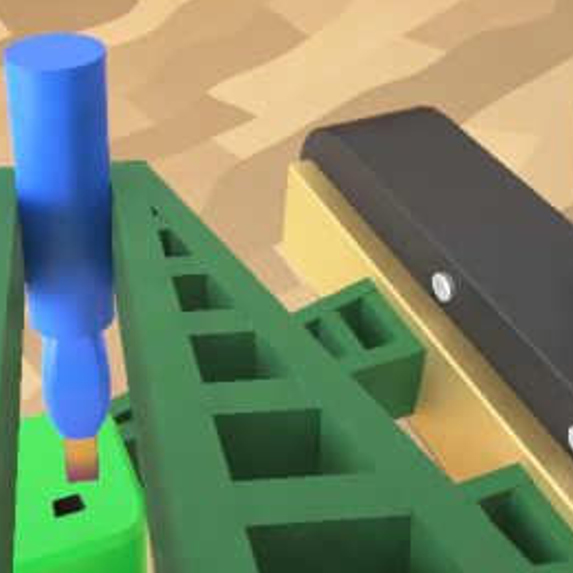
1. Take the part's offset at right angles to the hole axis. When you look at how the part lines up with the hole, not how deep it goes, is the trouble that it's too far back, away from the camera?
No
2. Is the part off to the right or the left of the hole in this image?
The right
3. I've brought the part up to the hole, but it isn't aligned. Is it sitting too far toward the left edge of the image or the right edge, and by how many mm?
The right edge, 2.1 mm
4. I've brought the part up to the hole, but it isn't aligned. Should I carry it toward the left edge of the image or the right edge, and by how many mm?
The left edge, 2.1 mm
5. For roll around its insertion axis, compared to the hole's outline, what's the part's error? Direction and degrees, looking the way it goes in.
Clockwise 12.1°
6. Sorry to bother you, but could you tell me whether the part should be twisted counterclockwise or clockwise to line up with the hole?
Counterclockwise
